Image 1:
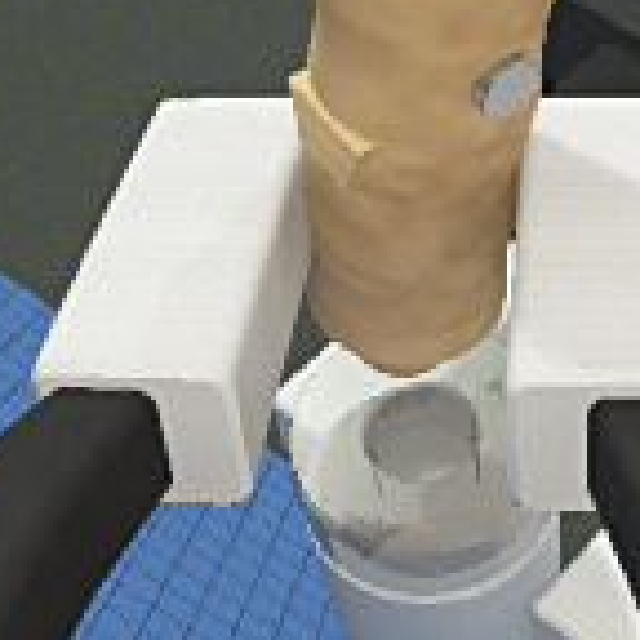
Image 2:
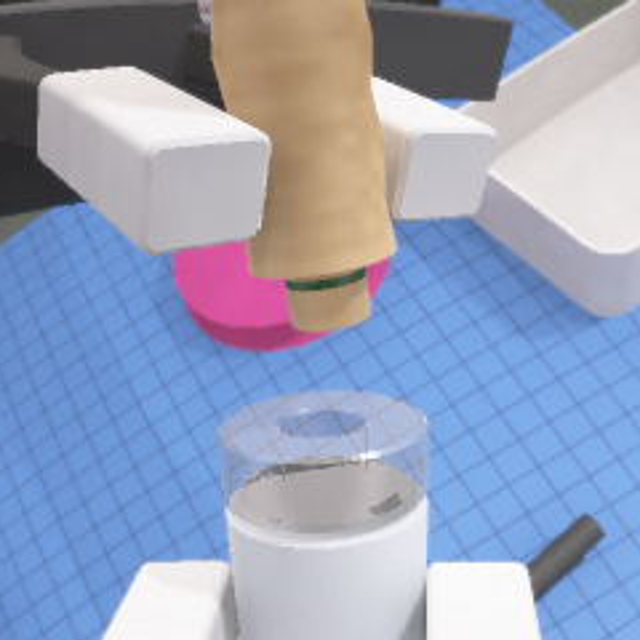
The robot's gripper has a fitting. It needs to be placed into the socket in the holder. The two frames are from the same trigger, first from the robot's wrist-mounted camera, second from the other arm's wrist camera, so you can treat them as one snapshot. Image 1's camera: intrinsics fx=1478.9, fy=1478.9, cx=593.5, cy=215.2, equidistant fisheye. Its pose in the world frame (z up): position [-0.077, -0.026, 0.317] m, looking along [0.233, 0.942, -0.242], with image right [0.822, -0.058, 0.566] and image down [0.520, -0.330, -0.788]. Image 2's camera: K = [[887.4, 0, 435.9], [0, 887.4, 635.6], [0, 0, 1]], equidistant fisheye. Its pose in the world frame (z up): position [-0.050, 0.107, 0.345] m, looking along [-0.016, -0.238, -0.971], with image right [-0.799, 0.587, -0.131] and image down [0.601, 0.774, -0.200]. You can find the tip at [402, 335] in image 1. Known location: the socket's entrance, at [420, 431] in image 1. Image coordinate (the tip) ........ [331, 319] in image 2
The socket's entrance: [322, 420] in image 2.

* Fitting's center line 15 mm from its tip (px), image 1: [414, 187]
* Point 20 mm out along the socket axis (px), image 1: [393, 254]
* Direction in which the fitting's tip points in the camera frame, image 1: [-0.15, 0.64, 0.76]
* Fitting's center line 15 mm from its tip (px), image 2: [306, 151]
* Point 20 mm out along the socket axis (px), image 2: [315, 203]
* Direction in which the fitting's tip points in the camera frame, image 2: [0.09, 0.78, 0.62]
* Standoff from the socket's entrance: 9.7 mm
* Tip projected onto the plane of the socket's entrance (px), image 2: [335, 423]
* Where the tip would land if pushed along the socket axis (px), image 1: [415, 415]
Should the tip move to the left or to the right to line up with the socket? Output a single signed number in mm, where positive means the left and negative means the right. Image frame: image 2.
1.1
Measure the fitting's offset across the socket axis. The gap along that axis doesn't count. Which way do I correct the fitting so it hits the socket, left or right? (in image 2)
left
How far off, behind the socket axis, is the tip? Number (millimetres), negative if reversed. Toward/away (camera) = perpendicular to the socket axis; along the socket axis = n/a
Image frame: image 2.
-0.8
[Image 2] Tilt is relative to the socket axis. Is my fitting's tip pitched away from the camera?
Yes.
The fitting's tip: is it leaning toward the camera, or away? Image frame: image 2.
away
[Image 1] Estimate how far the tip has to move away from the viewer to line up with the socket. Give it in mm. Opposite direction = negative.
-1.4
